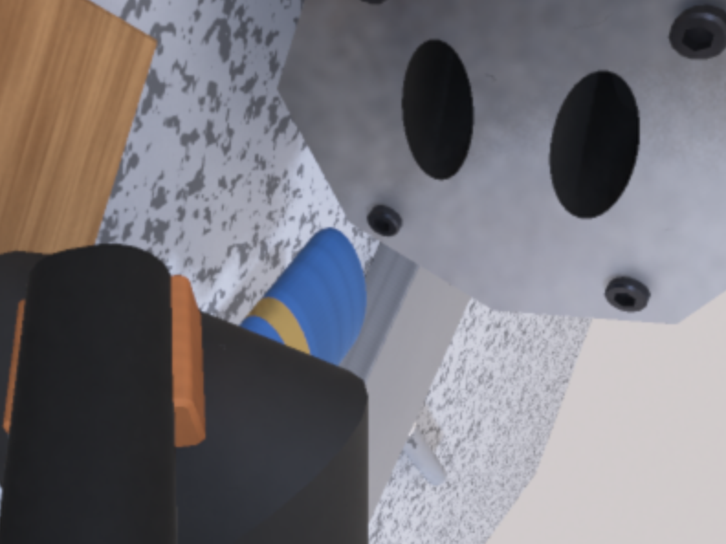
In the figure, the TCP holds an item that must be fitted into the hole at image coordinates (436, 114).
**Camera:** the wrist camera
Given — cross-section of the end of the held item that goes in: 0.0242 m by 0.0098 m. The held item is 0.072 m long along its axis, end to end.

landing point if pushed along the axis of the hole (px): [412, 177]
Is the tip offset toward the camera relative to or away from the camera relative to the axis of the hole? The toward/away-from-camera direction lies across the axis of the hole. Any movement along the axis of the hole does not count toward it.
away
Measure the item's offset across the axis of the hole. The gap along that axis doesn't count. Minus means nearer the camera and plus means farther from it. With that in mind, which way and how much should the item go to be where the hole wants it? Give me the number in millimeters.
-14 mm
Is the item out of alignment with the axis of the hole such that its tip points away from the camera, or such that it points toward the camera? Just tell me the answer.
away
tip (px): [336, 288]
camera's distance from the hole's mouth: 13.2 cm
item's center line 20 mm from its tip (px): [262, 385]
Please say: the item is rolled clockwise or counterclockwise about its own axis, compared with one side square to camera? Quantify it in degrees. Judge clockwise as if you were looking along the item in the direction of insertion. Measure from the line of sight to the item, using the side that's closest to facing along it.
26° counterclockwise
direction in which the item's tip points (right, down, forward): [0.58, -0.65, 0.49]
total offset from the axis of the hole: 14 mm
